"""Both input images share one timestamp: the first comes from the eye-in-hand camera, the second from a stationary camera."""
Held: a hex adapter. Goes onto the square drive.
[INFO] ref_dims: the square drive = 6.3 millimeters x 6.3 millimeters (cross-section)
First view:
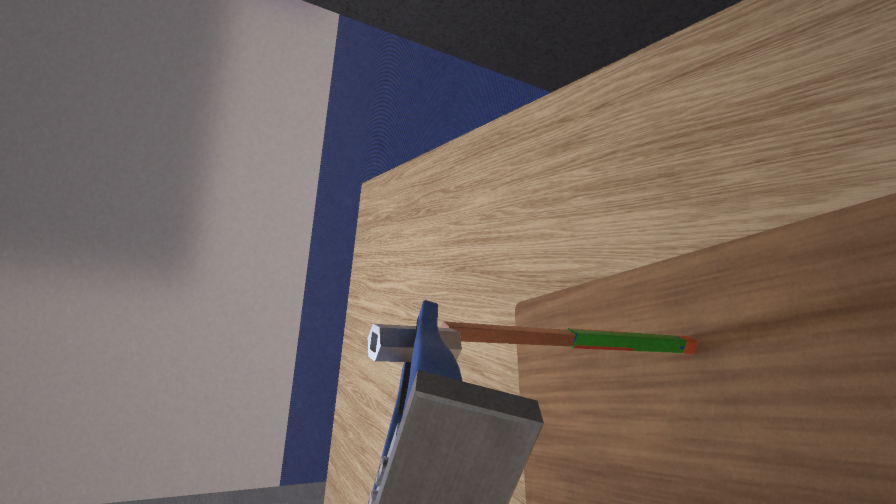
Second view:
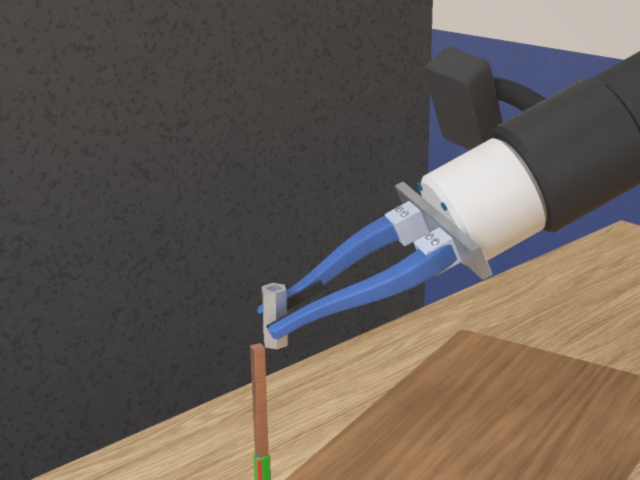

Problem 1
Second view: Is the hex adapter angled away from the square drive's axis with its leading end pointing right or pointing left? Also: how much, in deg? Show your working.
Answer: Leading end at [275, 343]
30 mm back along its center line: [274, 294]
If it were straight, that would be at [274, 294]
The difference has a component of 0.0 px right
At about 1.86 px/mm, that's 0.0 / 1.86 = 0.0 mm
Its back end leans asin(0.0 / 30) = 0° that way
So: 0 deg
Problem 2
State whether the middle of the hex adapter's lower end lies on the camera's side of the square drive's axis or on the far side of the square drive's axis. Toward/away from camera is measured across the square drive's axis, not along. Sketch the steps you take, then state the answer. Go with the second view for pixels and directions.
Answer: The second view: leading end at [275, 343], square drive at [257, 346]
The first view: leading end at [453, 345], square drive at [444, 331]
Let g be the gap along the axis, d the offset away from the second view's camera, and s the offset to the right in the second view
s ≈ 10.1 mm
In the second view it looks 1.1 mm out along the axis: 0.89 g + 0.46 d = 1.1
In the first view it looks -4.0 mm out along the axis: 0.88 g - 0.33 d - 0.34 s = -4.0
Solving: g = 0.1 mm, d = 2.1 mm
So: Far side
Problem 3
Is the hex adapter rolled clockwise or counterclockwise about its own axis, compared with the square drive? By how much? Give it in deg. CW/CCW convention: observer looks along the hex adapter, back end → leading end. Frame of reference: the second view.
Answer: Counterclockwise, 12 deg
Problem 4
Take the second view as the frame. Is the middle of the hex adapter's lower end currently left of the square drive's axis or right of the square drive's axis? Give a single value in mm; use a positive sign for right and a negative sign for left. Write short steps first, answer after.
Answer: Leading end at [275, 343], square drive at [257, 346]
Gap along the axis ≈ 0.1 mm
Pushed straight on, it lands at [275, 344]
Its miss has a component of 18.4 px right
Scale that way ≈ 1.82 px/mm
Offset = 18.4 / 1.82 = 10.1 mm
So: 10.1
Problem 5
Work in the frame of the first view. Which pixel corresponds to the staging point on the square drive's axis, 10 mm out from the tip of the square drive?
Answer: [422, 329]
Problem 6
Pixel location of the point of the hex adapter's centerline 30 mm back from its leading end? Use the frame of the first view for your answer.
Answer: [382, 342]
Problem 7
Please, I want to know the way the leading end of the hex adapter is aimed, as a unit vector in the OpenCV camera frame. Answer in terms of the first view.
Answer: [0.88, 0.13, 0.47]
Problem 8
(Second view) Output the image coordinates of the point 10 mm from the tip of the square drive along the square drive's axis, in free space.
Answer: [256, 330]
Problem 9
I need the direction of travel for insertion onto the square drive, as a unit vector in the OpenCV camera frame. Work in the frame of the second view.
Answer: [0.01, 0.93, 0.37]
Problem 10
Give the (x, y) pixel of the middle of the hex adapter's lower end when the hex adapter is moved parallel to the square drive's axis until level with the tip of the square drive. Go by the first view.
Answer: [454, 345]
